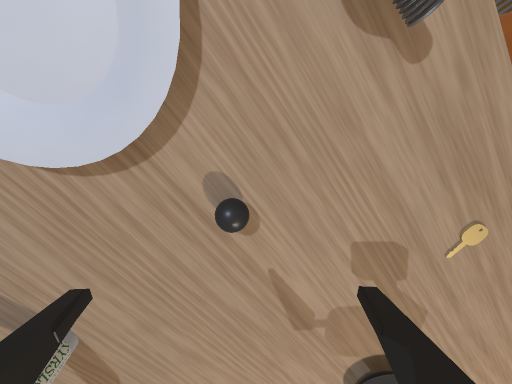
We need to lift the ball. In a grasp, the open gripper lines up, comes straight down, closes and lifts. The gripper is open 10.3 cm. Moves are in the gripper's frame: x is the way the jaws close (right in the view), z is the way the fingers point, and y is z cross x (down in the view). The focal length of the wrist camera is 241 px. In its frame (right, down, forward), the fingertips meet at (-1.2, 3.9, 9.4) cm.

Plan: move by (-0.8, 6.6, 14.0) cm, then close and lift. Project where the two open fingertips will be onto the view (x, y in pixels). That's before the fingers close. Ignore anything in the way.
(183, 235) and (283, 235)

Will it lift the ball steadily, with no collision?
No.
